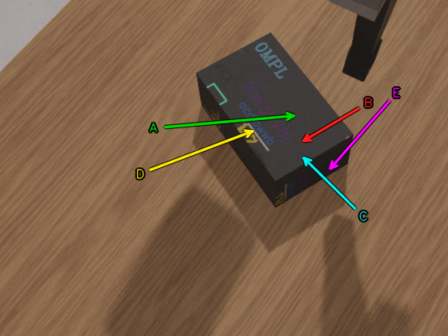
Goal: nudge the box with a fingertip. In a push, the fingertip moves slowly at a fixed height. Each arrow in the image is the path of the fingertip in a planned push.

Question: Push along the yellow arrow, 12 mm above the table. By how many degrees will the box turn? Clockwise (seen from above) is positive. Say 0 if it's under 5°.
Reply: 0
